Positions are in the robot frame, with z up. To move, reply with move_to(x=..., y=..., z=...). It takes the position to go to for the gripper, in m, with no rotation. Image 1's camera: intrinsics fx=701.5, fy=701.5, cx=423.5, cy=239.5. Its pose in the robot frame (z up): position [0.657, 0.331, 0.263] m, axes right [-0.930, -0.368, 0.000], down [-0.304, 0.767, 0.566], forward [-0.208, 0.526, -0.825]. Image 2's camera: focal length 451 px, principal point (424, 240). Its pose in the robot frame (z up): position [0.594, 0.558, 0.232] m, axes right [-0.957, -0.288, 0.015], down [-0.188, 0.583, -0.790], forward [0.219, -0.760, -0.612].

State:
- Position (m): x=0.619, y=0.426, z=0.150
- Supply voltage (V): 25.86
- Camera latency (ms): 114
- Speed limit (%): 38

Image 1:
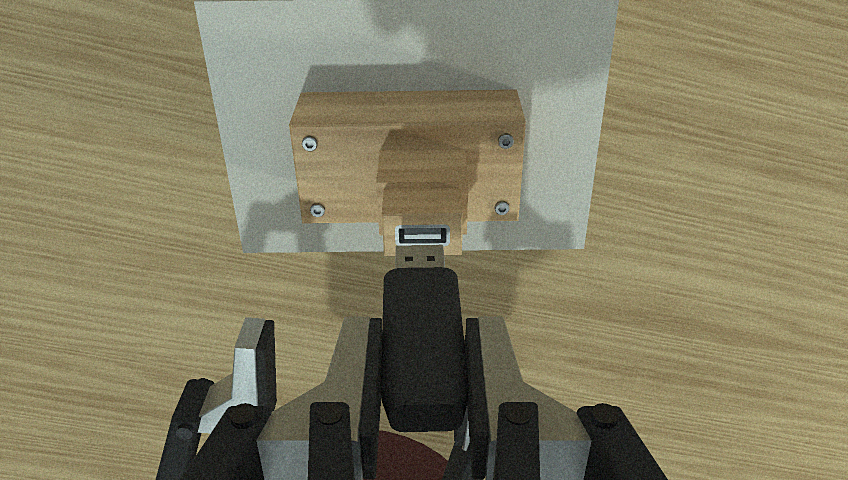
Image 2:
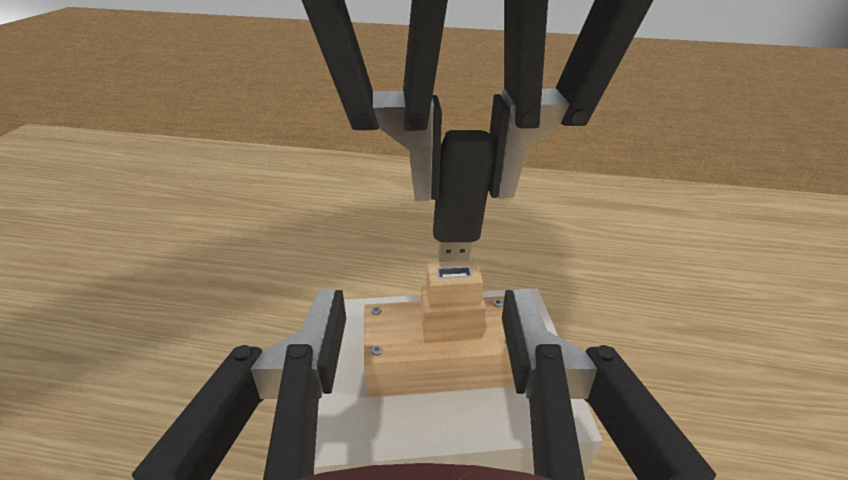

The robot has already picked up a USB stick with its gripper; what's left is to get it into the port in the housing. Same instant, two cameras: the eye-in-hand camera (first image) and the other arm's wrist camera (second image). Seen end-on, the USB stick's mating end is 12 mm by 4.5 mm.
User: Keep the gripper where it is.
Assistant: move_to(x=0.619, y=0.426, z=0.150)
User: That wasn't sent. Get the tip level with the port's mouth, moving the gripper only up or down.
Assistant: move_to(x=0.619, y=0.426, z=0.143)
